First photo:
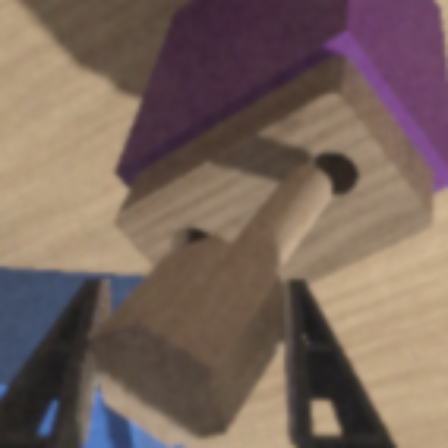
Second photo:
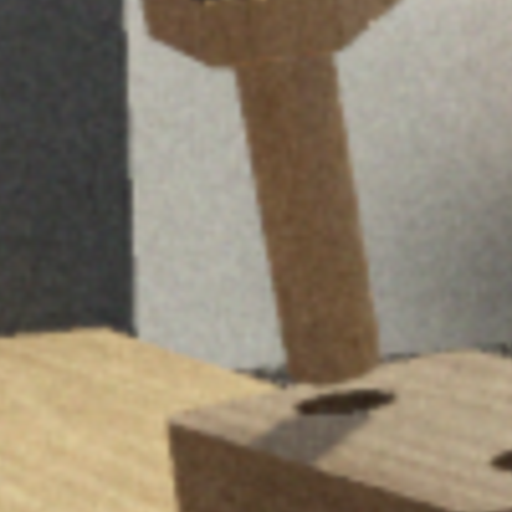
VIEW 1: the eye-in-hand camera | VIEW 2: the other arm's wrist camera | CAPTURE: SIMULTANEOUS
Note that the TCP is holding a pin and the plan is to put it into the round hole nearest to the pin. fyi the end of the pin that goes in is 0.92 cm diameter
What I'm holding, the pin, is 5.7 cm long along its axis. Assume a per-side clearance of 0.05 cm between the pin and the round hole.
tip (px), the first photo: (308, 186)
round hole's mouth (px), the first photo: (332, 174)
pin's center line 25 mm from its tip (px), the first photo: (252, 260)
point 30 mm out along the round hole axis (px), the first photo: (314, 272)
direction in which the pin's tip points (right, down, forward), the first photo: [0.43, -0.48, 0.76]
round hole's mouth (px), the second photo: (345, 402)
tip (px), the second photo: (334, 362)
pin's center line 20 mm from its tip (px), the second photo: (302, 168)
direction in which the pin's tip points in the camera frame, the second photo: [0.16, 0.86, 0.49]
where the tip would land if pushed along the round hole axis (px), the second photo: (339, 411)
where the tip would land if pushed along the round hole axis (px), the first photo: (311, 172)
